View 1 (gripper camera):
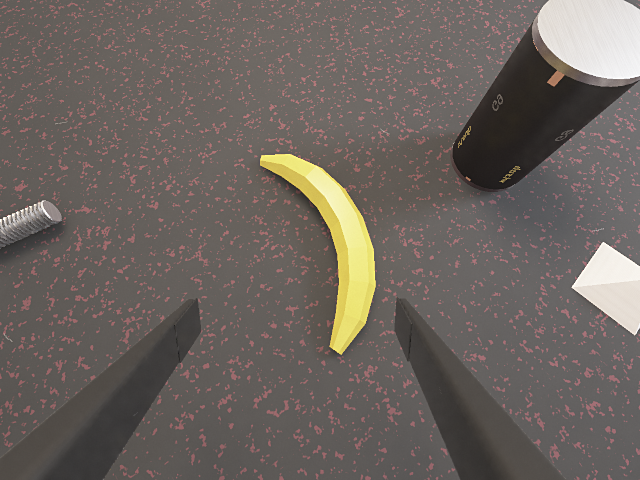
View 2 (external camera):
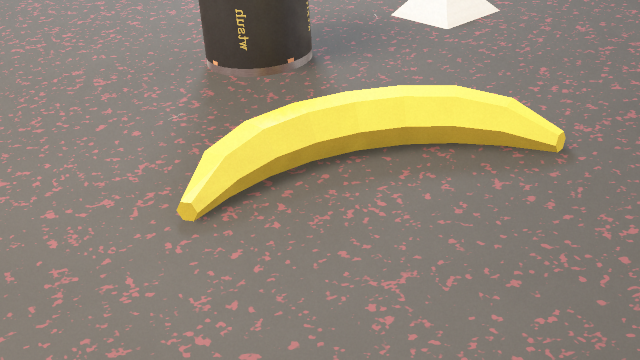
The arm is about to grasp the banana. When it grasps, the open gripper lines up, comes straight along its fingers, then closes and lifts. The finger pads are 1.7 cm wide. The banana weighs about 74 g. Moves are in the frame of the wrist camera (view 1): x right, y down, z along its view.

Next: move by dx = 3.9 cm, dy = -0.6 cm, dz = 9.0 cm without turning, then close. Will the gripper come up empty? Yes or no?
No

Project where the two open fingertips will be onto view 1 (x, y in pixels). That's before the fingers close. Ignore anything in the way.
(296, 278) and (417, 277)

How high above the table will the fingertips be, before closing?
1.2 cm
